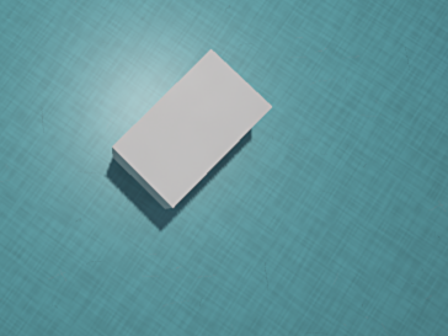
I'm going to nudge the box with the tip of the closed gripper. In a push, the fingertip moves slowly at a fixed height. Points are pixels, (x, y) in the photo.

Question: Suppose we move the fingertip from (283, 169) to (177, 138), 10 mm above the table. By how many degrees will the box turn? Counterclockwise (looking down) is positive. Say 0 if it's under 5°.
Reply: 0

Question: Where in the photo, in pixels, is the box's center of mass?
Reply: (186, 133)

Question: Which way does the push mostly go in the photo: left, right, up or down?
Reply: left
